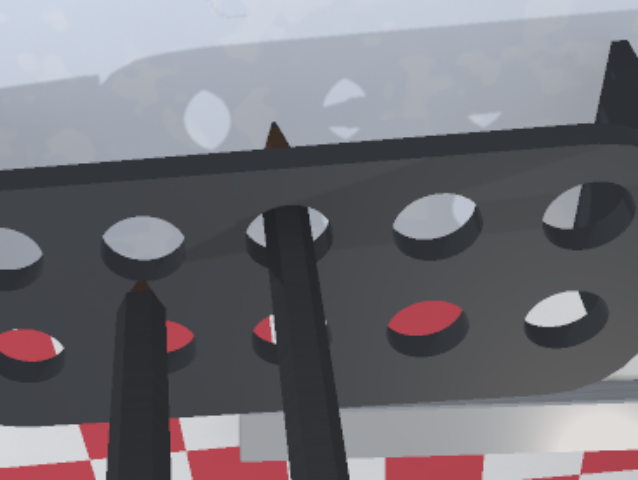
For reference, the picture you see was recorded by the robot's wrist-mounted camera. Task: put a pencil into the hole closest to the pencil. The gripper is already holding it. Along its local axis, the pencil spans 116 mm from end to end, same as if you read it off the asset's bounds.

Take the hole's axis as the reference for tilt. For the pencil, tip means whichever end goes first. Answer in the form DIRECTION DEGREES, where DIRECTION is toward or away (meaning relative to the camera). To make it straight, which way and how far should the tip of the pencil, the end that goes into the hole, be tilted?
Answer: toward 21

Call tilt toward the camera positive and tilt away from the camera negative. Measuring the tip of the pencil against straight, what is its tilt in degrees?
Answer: -21°

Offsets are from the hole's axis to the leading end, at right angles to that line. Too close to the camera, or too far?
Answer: Too far.
